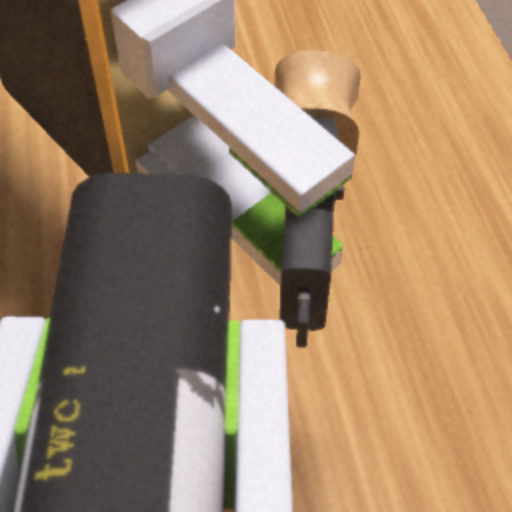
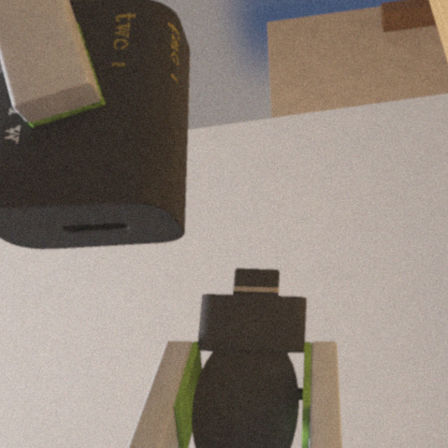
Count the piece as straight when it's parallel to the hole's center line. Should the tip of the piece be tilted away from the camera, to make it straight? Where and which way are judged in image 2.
Yes
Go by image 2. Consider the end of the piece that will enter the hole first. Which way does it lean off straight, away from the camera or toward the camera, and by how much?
Toward the camera, 5°
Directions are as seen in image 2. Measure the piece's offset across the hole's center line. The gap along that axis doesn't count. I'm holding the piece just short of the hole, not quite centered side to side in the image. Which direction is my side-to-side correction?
Leftward.
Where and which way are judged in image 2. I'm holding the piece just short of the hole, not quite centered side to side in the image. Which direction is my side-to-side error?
Rightward.
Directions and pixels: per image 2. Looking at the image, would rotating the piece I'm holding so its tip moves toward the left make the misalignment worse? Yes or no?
No
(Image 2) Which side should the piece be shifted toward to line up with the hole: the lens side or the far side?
the lens side
